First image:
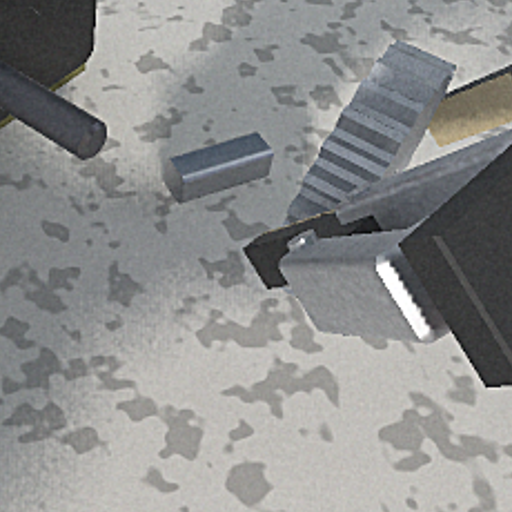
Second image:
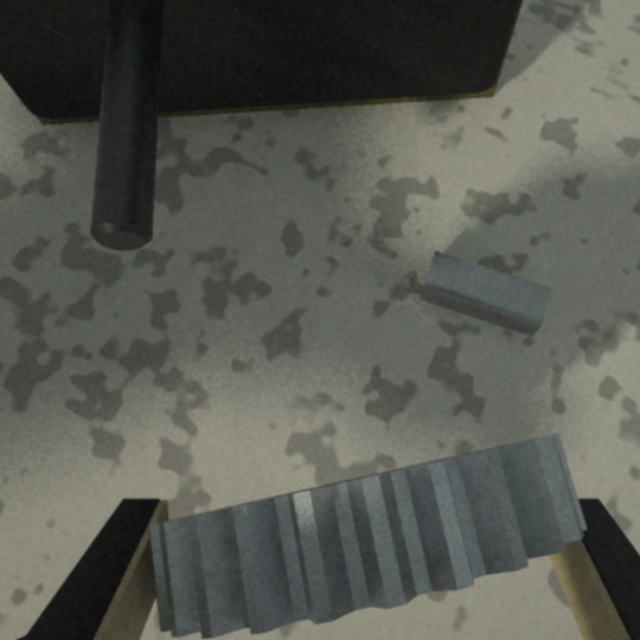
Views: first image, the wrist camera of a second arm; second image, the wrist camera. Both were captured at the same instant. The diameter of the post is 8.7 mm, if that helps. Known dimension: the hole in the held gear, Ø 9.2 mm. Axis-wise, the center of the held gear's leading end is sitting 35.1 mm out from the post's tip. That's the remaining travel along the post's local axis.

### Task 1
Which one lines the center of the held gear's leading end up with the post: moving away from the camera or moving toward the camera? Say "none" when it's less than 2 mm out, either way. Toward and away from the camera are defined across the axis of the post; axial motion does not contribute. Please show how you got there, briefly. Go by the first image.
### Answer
The first image: leading end at [331, 163], post at [96, 143]
The second image: leading end at [357, 478], post at [121, 241]
Let g be the gap along the axis, d the offset away from the first image's camera, and s the offset downward in the first image
s ≈ -19.9 mm
In the first image it looks 42.4 mm out along the axis: 0.89 g + 0.45 d + 0.02 s = 42.4
In the second image it looks 31.7 mm across the axis (right is positive): 0.89 d - 0.45 s = 31.7
Solving: g = 35.2 mm, d = 25.6 mm
Answer: toward
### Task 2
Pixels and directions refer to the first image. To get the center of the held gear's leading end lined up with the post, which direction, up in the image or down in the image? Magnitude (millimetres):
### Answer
19.9 mm down
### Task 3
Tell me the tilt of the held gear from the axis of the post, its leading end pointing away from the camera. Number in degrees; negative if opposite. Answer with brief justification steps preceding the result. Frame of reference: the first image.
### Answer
Leading end at [331, 163]
10 mm back along its center line: [378, 186]
If it were straight, that would be at [376, 187]
The difference has a component of 1.8 px away from the camera
At about 1.18 px/mm, that's 1.8 / 1.18 = 1.5 mm
Its rear end leans asin(1.5 / 10) = 9° that way, so its leading end points toward the camera
Answer: -9
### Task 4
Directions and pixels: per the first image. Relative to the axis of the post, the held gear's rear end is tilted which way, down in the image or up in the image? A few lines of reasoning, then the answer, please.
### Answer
Leading end at [331, 163]
10 mm back along its center line: [378, 186]
If it were straight, that would be at [376, 187]
The difference has a component of 2.2 px up in the image
At about 5.19 px/mm, that's 2.2 / 5.19 = 0.4 mm
Its rear end leans asin(0.4 / 10) = 2° that way, so its leading end points down in the image
Answer: up
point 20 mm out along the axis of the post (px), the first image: [176, 192]
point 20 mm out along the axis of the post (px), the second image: [112, 376]
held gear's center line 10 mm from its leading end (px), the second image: [373, 557]
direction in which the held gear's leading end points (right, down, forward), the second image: [-0.21, -0.93, 0.29]
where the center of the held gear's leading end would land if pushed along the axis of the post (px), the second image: [340, 240]
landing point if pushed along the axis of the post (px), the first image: [191, 86]
